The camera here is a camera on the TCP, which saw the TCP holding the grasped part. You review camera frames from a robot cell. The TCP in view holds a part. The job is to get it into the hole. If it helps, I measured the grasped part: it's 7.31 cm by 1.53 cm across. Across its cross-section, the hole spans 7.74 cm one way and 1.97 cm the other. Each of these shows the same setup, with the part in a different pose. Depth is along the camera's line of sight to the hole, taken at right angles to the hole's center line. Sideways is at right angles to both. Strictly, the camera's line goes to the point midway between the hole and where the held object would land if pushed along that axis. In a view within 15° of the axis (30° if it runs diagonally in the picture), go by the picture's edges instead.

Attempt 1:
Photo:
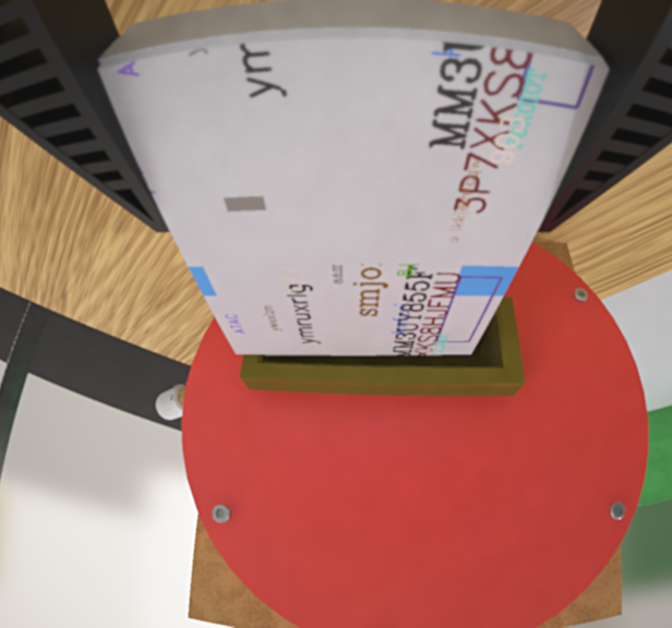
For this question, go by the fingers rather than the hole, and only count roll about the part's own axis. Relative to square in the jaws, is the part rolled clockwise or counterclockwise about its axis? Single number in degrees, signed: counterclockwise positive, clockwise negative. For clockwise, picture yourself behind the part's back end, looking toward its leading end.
0
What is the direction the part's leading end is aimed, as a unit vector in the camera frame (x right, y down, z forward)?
[0.00, 0.50, 0.87]
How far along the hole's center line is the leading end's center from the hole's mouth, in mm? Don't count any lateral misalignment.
2.5 mm

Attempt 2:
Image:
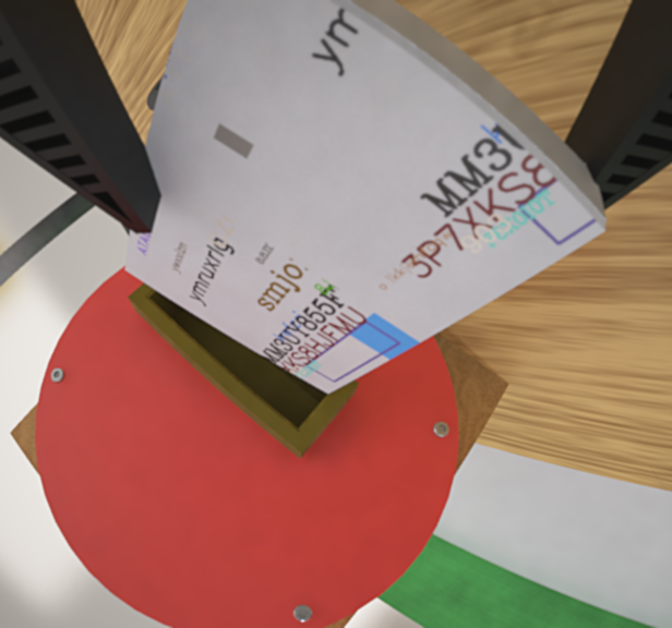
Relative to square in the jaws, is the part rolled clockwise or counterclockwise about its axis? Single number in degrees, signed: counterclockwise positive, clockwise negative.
-20
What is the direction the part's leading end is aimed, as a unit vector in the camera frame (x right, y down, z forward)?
[-0.50, 0.40, 0.77]
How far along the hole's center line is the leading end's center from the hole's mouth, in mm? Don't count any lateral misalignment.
23.7 mm

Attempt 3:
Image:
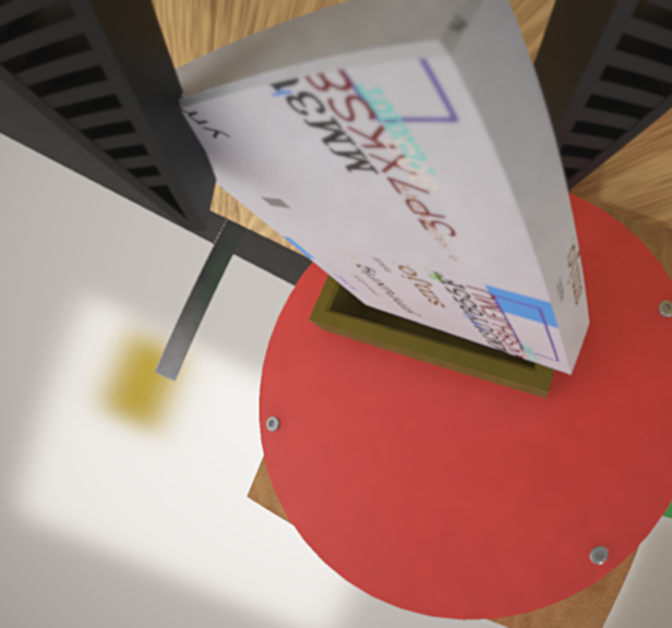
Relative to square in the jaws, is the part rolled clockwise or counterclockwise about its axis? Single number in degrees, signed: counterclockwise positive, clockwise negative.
-32
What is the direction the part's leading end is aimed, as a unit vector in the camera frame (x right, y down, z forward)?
[0.52, 0.39, 0.76]
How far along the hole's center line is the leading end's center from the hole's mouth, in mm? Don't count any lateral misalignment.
9.4 mm

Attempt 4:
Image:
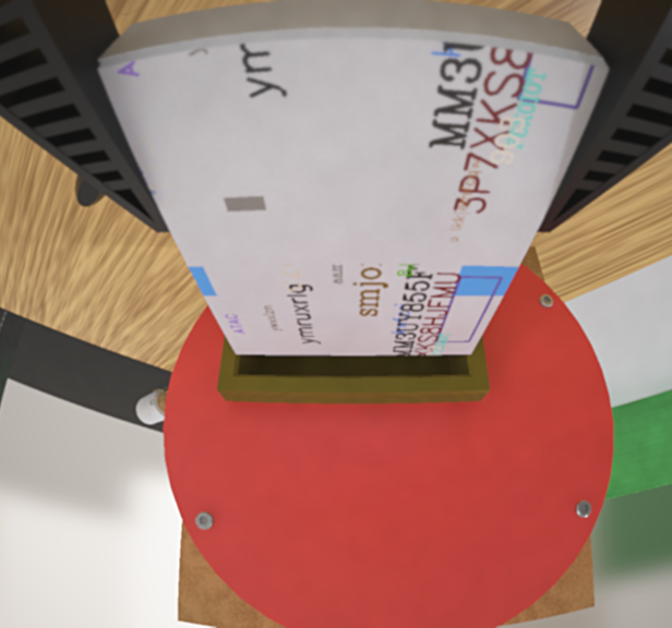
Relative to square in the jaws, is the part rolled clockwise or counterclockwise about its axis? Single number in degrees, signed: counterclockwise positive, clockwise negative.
0
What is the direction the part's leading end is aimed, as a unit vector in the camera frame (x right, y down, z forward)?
[0.00, 0.50, 0.87]
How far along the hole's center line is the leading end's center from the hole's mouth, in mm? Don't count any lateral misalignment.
9.4 mm

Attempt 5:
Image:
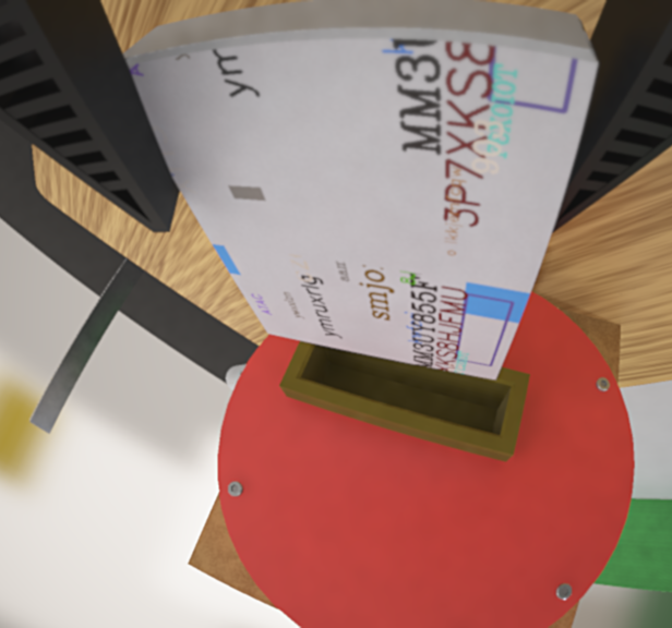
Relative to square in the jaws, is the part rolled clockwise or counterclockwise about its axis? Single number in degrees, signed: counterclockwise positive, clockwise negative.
-16
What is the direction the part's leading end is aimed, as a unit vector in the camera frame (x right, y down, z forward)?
[0.14, 0.51, 0.85]
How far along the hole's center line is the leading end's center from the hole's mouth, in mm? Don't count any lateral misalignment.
29.2 mm

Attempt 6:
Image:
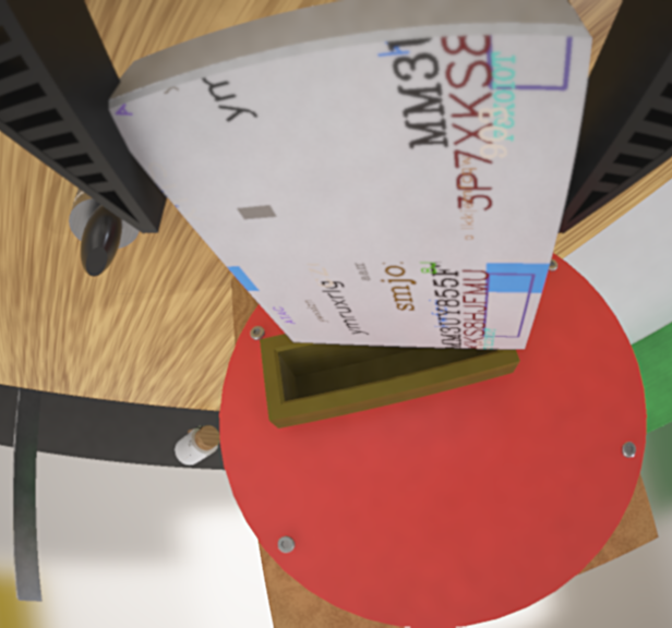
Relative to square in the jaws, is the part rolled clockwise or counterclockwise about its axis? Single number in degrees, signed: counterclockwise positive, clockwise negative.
-8
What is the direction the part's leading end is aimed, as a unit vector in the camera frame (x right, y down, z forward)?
[0.24, 0.45, 0.86]
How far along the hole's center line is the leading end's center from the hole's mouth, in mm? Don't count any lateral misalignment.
17.9 mm

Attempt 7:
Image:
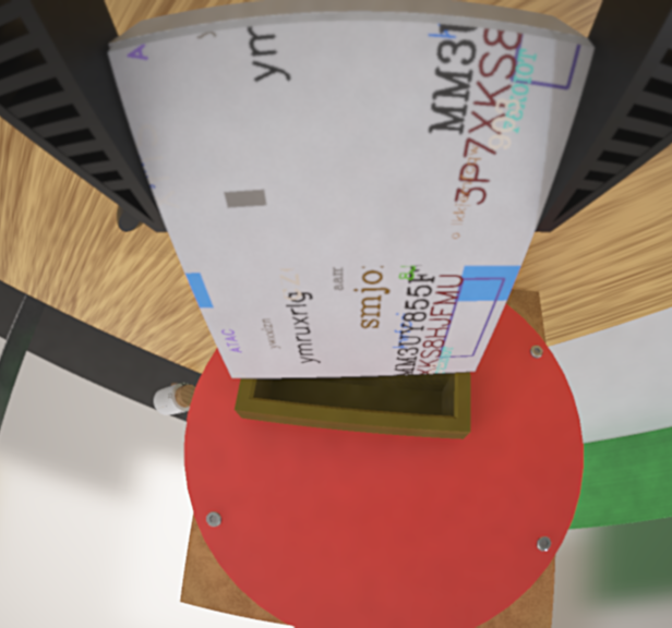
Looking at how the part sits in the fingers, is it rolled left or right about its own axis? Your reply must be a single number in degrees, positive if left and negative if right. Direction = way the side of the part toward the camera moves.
-2
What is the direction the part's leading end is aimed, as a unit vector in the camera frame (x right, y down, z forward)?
[0.00, 0.61, 0.80]
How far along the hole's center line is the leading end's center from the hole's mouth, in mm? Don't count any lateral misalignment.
34.6 mm

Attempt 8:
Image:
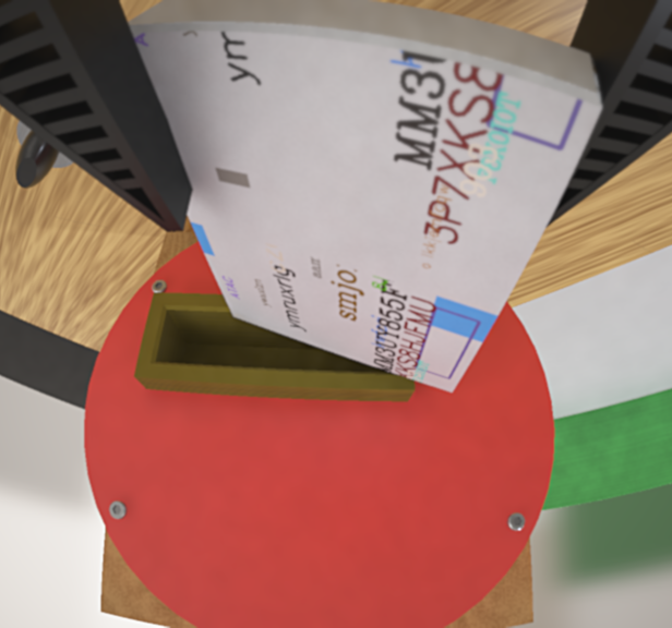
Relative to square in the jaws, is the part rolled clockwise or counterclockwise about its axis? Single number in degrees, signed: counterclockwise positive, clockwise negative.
-21
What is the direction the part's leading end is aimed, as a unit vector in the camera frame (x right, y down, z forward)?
[0.00, 0.50, 0.87]
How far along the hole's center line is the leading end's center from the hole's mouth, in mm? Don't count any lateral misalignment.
3.2 mm
